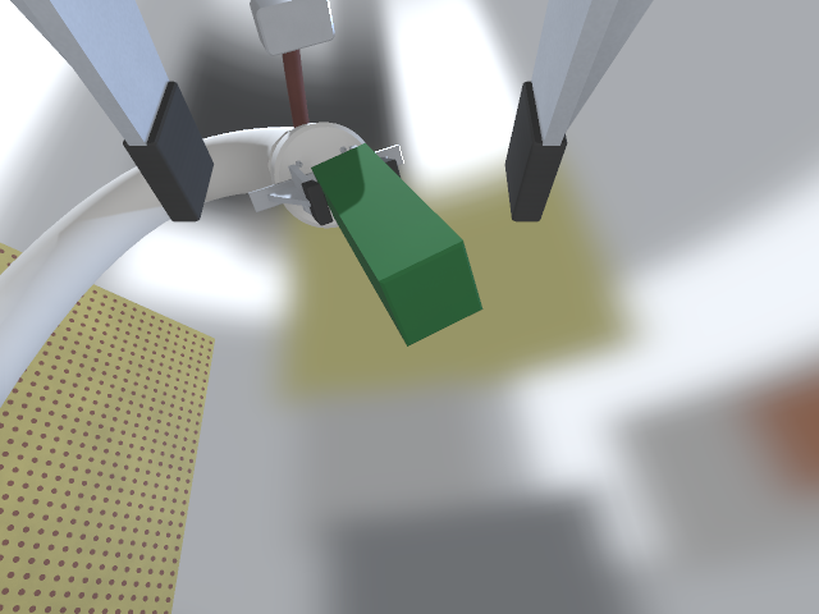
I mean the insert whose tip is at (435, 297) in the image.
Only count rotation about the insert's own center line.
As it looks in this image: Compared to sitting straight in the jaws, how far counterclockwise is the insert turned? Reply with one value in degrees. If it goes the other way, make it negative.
7
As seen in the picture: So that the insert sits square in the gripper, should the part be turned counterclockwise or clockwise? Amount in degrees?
Clockwise, 7°
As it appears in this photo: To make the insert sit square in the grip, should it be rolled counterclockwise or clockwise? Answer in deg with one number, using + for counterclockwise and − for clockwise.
-7
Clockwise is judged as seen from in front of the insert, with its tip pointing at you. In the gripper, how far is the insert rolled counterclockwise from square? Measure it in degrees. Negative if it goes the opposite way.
7
